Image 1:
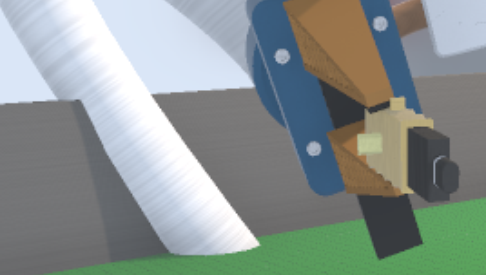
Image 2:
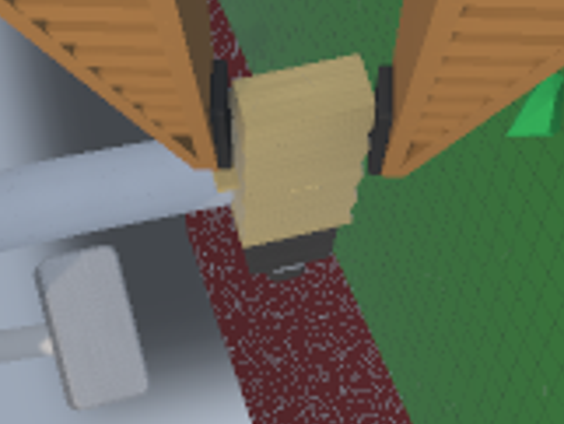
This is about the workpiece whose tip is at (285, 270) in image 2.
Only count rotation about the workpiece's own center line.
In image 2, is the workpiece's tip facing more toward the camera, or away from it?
away
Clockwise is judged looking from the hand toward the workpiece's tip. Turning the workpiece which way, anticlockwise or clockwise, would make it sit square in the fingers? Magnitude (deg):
17° clockwise
